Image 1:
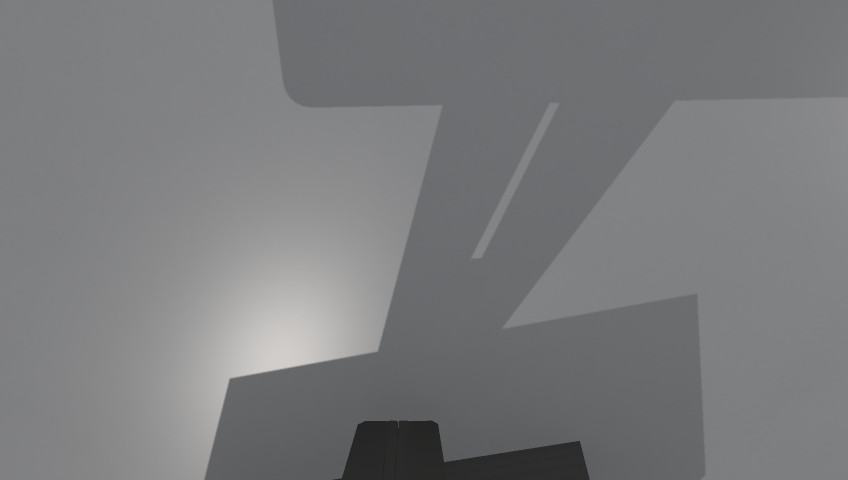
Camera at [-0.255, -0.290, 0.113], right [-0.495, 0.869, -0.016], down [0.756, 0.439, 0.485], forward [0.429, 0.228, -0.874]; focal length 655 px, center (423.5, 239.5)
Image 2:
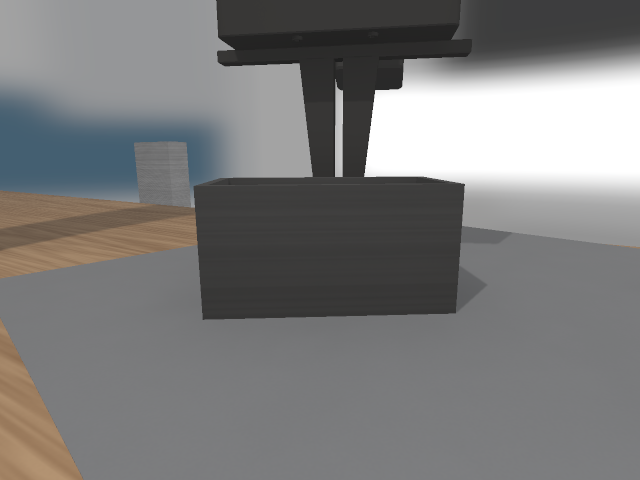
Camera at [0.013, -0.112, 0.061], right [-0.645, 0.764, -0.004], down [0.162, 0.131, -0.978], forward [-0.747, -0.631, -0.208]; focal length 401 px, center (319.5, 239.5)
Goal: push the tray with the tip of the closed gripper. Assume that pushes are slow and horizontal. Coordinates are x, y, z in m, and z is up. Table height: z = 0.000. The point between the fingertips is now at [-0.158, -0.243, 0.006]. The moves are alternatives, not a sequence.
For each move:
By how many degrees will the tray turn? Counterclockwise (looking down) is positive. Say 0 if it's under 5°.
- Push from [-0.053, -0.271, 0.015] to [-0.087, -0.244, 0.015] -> 0
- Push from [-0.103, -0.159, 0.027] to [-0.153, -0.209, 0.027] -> 44
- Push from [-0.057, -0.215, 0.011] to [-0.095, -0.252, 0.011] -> -30
